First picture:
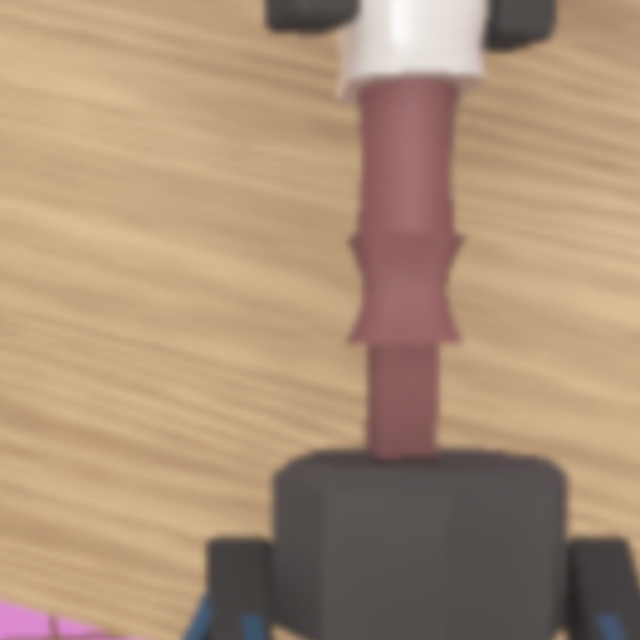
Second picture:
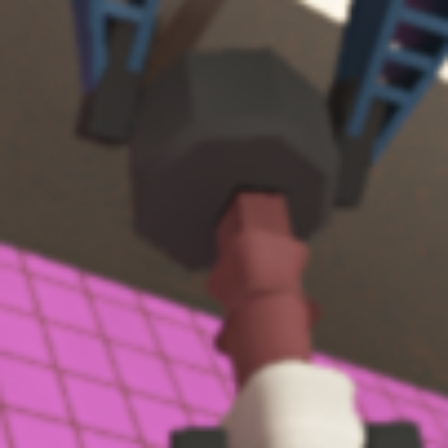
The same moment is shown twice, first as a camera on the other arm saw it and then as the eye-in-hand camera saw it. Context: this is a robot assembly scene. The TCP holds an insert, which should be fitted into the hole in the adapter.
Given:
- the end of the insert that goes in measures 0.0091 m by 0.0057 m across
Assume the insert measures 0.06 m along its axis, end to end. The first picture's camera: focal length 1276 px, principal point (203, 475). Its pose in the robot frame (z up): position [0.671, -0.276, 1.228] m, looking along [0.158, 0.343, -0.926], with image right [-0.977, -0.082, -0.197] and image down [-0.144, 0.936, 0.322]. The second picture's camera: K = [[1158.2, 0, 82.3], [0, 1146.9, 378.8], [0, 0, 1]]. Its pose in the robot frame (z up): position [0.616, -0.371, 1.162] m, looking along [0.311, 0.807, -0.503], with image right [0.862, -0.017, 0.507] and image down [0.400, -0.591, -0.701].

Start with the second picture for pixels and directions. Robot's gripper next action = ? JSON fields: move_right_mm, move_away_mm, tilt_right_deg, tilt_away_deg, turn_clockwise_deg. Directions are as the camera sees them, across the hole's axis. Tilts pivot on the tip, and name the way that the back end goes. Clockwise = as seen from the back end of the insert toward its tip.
{"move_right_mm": 0.0, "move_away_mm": -0.1, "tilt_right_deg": 0, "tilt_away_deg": 0, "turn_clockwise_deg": 0}
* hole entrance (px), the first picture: (401, 457)
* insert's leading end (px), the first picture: (401, 453)
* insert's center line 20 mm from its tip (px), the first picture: (404, 238)
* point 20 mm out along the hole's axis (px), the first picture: (405, 242)
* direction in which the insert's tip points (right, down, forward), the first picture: [0.00, 0.99, 0.12]
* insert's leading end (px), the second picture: (247, 214)
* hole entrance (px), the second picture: (247, 212)
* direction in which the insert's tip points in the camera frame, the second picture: [-0.02, -0.77, 0.64]
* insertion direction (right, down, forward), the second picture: [-0.02, -0.77, 0.64]
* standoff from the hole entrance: 0.4 mm
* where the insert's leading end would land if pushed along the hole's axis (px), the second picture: (246, 212)
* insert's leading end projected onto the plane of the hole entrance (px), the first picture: (400, 457)
